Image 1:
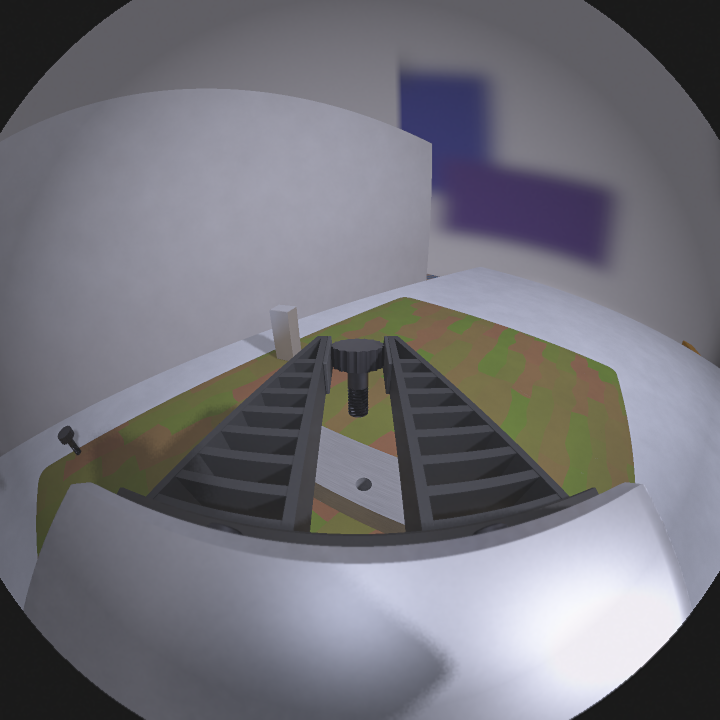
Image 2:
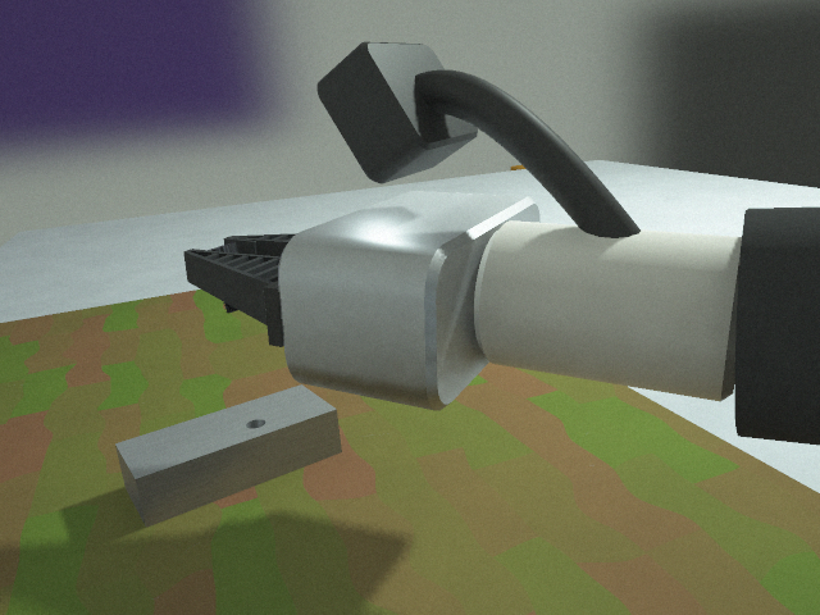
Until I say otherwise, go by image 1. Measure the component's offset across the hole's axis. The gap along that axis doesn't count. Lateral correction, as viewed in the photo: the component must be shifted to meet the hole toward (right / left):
Right
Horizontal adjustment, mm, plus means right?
2.9 mm
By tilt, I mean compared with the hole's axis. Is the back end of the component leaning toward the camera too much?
No
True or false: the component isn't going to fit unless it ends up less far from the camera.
False
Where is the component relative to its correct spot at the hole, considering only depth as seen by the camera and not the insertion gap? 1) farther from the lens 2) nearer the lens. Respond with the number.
2
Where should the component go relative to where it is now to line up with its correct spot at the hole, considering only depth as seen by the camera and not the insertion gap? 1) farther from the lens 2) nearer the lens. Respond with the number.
1
